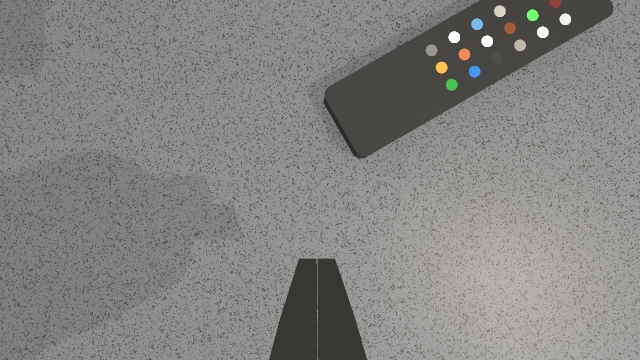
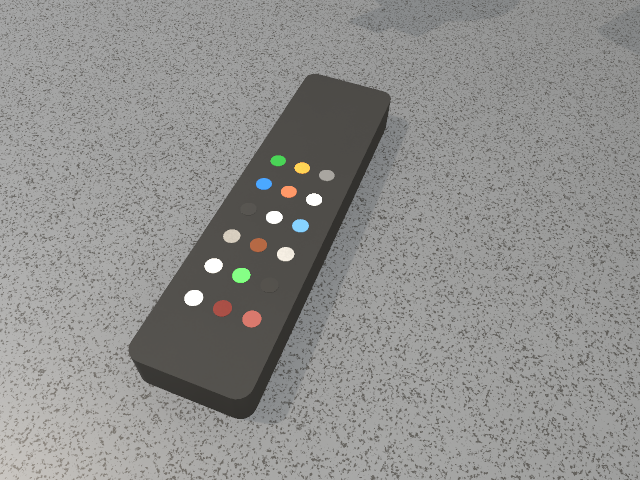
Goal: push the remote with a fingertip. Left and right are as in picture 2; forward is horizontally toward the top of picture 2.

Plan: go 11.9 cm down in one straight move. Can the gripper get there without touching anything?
No
